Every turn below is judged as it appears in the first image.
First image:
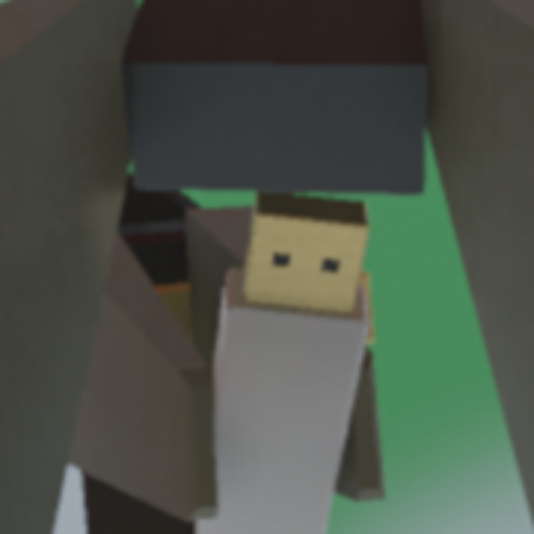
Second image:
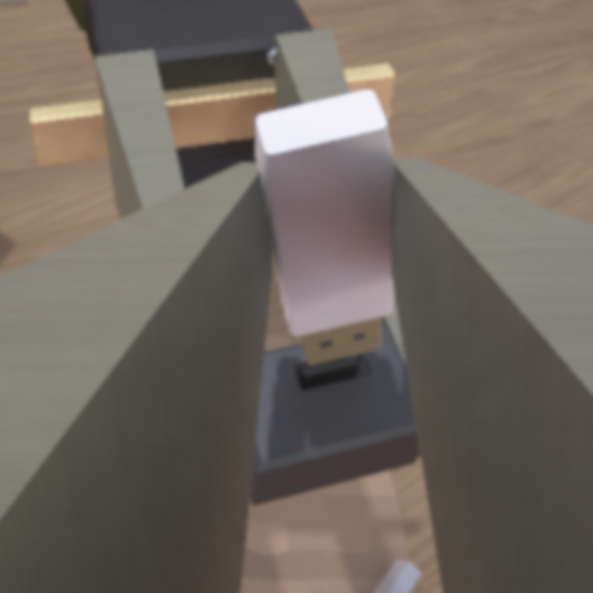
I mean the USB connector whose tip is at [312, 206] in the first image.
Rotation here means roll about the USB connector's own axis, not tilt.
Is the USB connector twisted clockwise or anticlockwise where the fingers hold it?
clockwise
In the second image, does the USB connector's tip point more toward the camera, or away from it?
away
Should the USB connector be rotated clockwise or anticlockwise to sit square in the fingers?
anticlockwise
